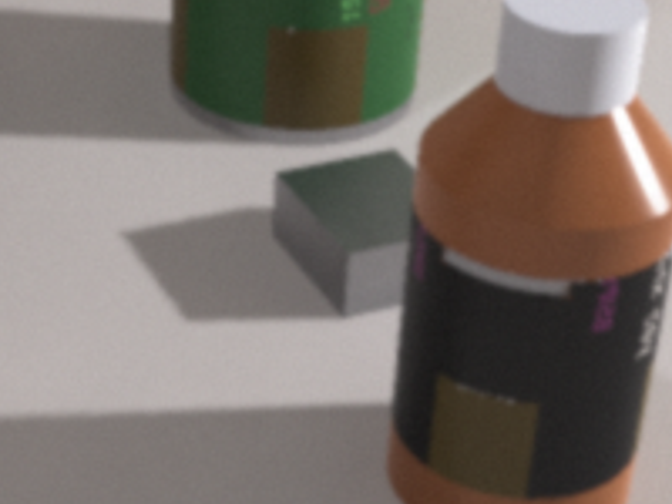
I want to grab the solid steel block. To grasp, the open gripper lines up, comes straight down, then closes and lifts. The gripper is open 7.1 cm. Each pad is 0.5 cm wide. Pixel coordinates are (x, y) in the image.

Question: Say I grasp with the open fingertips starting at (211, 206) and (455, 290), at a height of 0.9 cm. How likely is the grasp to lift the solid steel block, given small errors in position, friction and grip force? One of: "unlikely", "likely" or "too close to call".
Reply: unlikely
